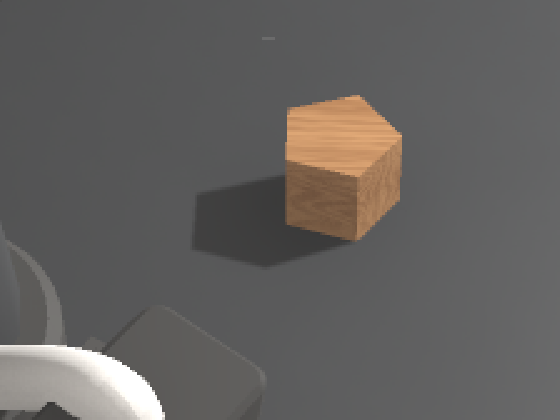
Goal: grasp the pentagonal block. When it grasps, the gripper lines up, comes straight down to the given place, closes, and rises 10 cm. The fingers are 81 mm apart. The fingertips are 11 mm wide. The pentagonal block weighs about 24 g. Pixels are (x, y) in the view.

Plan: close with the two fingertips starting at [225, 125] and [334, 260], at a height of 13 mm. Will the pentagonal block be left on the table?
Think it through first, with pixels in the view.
Way in: clear.
The fingers overlap it by 20 mm from their tips.
They only catch its edge, so the first finger pushes it aside.
Answer: Yes
